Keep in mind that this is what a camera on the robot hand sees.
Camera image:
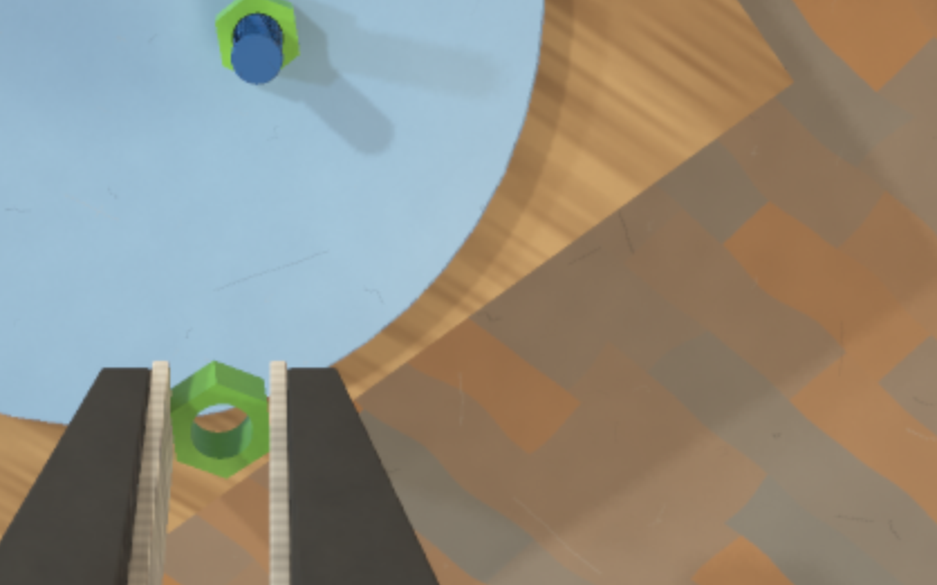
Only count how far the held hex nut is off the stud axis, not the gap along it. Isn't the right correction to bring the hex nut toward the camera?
Yes
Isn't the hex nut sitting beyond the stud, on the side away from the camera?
Yes
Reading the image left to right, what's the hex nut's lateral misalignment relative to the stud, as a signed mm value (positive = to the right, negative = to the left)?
-1.8 mm
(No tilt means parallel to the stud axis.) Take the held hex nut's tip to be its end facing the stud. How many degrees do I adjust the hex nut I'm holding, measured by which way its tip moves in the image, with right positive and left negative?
4.9°
